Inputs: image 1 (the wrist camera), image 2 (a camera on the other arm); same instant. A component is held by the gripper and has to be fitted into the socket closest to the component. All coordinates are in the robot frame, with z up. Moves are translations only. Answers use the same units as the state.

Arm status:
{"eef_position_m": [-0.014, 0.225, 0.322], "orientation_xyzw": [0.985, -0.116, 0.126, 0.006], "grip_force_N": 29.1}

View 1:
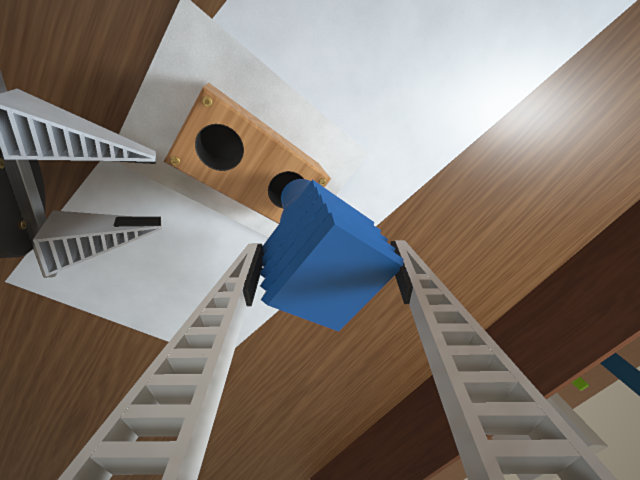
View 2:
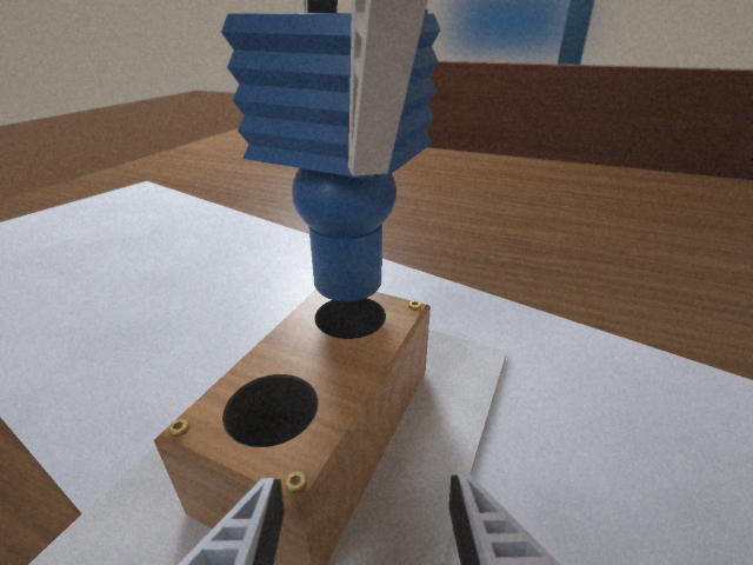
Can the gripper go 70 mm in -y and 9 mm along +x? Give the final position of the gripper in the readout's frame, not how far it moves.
[-0.005, 0.155, 0.322]
